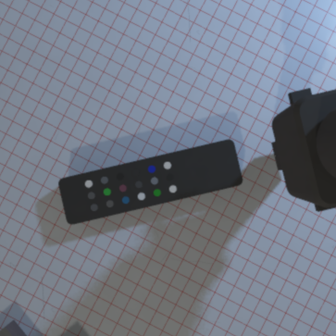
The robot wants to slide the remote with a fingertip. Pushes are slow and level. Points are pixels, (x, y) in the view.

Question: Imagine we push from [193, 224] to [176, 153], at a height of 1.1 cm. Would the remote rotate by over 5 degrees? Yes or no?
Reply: Yes
